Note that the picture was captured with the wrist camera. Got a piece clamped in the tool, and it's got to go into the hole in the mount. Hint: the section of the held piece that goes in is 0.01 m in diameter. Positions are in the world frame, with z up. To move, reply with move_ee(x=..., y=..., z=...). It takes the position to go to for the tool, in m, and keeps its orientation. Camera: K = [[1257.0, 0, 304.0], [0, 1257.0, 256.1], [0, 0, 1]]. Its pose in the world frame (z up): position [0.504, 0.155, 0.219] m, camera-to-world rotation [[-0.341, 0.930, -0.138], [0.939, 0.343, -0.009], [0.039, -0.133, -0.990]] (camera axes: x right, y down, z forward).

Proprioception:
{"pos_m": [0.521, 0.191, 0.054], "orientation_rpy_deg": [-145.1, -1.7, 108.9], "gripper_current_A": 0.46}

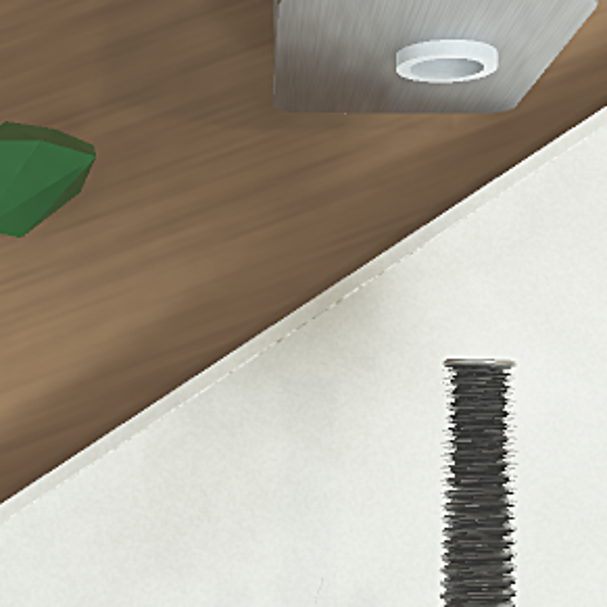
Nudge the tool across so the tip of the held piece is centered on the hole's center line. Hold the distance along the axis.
move_ee(x=0.522, y=0.189, z=0.048)

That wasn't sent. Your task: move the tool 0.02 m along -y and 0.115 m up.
move_ee(x=0.521, y=0.171, z=0.169)
